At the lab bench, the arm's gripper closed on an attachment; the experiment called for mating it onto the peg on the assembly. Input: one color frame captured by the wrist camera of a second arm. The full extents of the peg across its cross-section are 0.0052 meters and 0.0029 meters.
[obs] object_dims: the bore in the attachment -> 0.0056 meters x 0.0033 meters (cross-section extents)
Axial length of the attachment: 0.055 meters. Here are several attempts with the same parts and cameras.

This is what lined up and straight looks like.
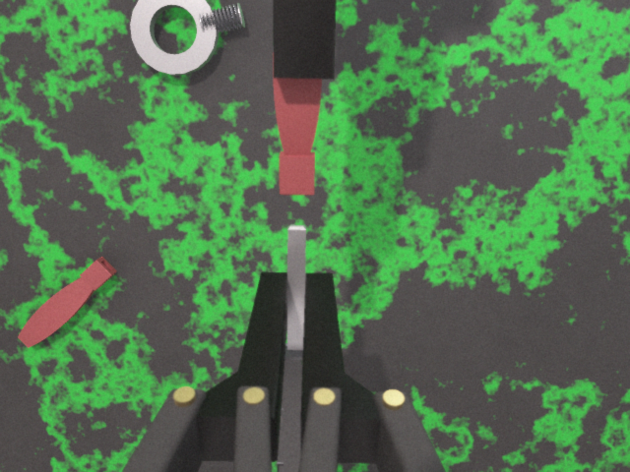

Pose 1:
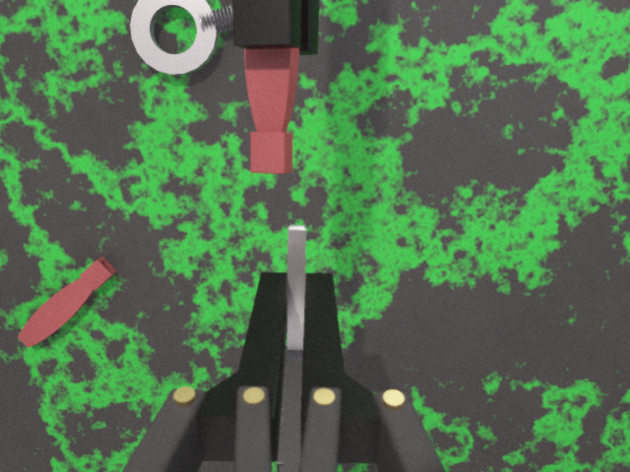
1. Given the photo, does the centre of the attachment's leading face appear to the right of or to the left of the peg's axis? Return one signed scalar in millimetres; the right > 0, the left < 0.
-7
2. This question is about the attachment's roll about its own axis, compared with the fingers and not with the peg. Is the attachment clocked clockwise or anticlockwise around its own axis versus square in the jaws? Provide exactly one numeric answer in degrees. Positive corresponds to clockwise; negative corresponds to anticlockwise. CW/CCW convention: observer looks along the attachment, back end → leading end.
0
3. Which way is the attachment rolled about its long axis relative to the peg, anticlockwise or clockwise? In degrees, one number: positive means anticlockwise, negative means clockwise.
-17
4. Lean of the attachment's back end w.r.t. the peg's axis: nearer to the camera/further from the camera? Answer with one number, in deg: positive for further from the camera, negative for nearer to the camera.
+8
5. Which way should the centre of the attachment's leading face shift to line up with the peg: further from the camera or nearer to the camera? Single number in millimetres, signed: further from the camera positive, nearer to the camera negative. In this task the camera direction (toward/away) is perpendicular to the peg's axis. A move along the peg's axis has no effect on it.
+4

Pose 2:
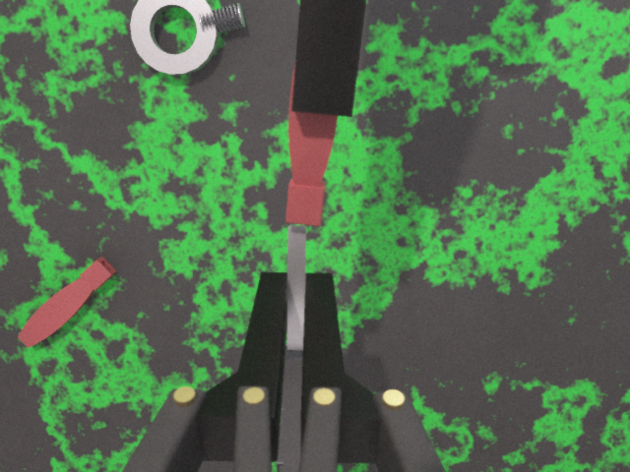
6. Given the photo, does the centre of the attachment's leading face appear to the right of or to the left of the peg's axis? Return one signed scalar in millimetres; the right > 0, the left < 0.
+2
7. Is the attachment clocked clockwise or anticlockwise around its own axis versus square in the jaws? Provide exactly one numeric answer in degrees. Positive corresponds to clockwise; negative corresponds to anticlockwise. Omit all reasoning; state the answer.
+4
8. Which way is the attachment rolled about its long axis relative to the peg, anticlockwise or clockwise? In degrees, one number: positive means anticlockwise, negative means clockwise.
-4
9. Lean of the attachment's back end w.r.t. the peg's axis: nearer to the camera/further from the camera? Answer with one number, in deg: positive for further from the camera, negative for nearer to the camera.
-2
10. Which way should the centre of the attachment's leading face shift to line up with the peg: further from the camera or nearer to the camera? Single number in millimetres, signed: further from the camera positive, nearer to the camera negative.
+3

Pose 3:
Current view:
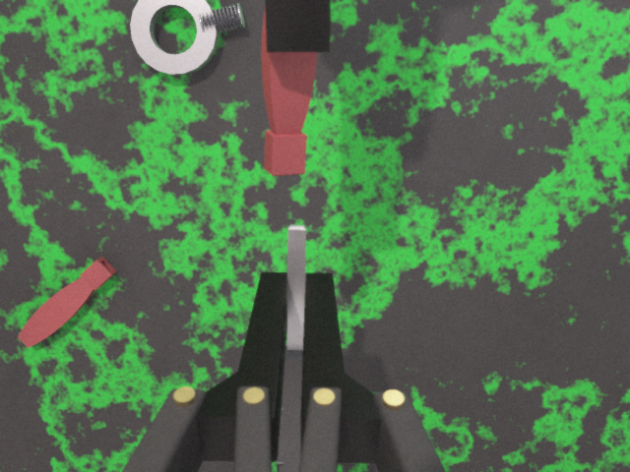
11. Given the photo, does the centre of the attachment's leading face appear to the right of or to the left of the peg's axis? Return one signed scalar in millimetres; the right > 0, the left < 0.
-4
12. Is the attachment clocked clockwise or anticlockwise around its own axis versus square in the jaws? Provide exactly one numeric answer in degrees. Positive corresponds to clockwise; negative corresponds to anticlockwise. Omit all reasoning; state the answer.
-19
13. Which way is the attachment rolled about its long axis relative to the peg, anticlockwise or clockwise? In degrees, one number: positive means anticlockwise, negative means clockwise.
+23
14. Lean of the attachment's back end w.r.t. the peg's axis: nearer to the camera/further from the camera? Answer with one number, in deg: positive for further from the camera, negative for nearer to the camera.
-3
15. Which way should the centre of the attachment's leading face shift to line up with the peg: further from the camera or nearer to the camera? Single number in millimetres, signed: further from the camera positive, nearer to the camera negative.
+1

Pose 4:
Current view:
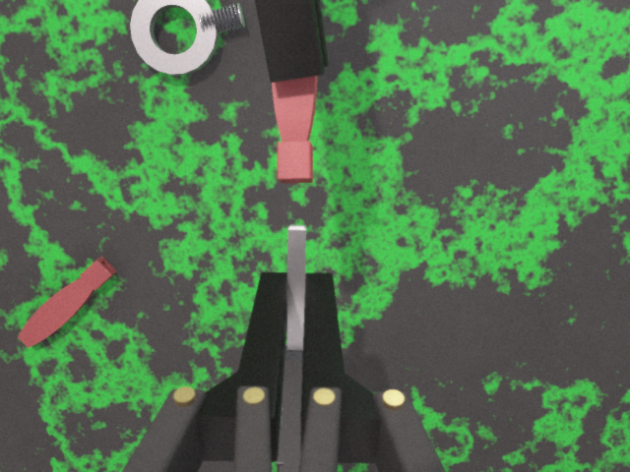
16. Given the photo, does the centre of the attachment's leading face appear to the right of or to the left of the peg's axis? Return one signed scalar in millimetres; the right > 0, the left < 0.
-1
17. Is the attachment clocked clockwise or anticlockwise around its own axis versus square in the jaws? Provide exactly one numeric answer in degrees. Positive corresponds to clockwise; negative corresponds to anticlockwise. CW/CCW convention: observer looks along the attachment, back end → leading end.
+1
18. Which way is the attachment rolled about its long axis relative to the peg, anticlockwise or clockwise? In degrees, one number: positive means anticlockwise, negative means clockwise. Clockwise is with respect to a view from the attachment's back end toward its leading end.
-6
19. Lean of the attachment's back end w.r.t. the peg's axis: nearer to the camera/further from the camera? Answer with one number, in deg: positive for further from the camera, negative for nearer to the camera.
+23
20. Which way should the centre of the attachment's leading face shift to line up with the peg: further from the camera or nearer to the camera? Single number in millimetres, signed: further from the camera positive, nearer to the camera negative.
-5

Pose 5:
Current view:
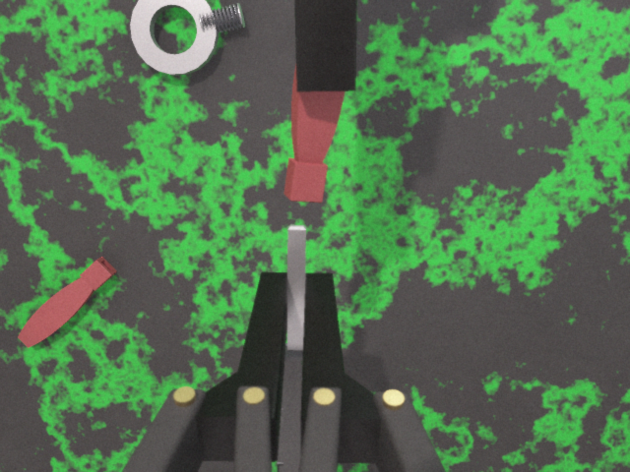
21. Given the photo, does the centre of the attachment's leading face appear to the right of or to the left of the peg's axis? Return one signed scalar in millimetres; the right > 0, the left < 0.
+2
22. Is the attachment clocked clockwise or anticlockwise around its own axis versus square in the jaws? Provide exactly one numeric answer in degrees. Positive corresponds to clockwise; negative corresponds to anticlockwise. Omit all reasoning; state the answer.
-18
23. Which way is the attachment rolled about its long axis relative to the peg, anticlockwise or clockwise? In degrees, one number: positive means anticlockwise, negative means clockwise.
+18
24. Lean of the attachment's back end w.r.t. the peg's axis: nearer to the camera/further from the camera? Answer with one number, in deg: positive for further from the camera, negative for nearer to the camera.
+1
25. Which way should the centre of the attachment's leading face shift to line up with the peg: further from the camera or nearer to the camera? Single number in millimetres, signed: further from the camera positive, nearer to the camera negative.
-2

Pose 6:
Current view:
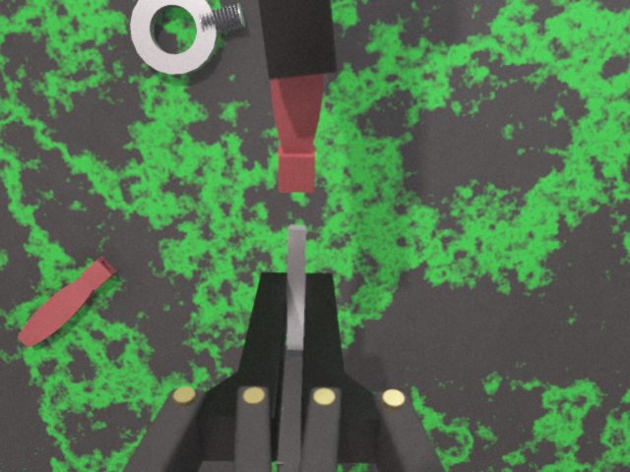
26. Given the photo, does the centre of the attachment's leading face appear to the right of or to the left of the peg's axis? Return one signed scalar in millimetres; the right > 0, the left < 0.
0
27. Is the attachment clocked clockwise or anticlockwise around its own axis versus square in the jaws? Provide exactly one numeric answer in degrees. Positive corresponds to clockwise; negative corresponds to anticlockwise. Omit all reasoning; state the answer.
-2
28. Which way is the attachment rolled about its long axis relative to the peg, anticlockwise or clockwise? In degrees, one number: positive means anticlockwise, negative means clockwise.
+2
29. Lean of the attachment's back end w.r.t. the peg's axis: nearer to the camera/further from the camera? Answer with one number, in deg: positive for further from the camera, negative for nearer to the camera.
-15
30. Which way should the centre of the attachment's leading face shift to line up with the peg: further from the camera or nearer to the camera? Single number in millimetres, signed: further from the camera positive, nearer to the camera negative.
+5

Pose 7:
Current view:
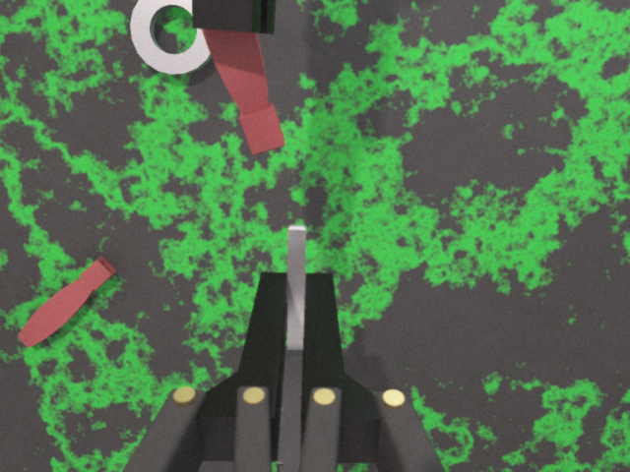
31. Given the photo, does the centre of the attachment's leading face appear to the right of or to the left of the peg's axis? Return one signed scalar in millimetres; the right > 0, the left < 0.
-8
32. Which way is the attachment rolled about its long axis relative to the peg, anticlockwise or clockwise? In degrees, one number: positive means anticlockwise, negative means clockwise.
+3
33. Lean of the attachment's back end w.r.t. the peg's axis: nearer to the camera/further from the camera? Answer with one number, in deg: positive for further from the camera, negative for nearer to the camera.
-6
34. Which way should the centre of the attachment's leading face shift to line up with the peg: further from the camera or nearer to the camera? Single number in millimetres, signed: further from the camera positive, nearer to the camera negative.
-4
